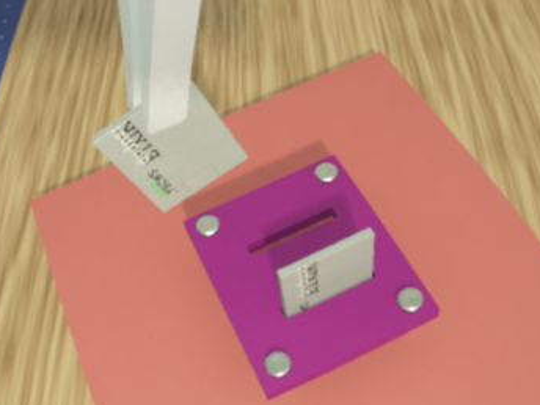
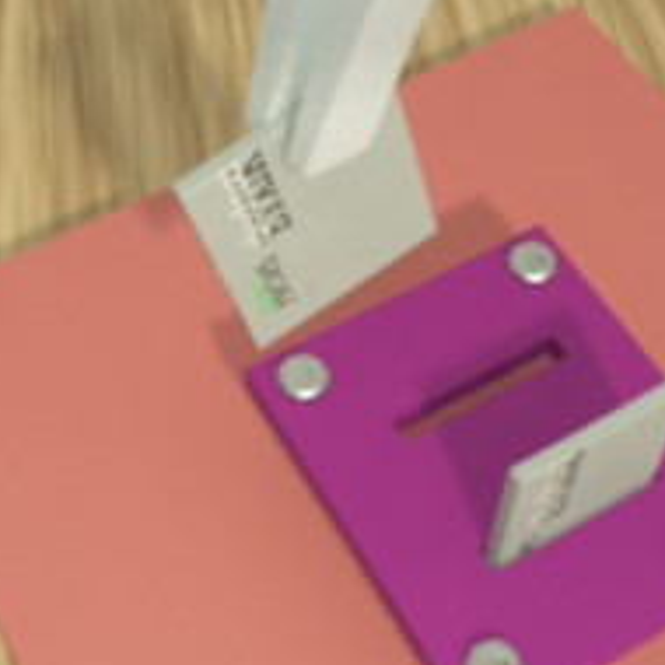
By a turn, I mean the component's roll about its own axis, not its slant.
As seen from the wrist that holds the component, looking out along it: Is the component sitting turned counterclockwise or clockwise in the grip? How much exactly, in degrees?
clockwise, 8.6°
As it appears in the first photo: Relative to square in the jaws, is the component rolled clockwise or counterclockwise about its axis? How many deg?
clockwise, 8.6°
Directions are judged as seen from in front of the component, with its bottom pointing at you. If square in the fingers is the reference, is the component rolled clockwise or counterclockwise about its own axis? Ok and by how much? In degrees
counterclockwise, 8.6°
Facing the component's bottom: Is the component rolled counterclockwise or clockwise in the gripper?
counterclockwise
